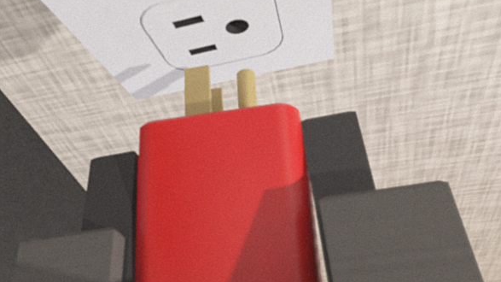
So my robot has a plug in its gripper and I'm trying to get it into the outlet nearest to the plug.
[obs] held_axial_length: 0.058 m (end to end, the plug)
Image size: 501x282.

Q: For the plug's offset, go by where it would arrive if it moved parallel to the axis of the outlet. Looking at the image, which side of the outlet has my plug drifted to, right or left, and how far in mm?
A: Right, 1.0 mm

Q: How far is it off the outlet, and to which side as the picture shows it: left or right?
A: 1.0 mm to the right

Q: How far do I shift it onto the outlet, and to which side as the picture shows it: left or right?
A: 1.0 mm to the left

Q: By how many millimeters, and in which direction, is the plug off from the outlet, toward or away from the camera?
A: 5.4 mm away from the camera

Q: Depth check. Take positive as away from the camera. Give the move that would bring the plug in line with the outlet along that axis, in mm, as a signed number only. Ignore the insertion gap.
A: -5.4

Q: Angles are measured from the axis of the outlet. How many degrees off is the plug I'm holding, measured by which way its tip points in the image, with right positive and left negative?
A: 3°

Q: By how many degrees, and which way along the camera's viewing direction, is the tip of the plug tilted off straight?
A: 3° toward the camera

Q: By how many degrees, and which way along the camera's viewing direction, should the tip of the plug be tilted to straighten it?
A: 3° away from the camera

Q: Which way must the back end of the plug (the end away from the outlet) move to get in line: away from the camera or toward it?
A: Toward it
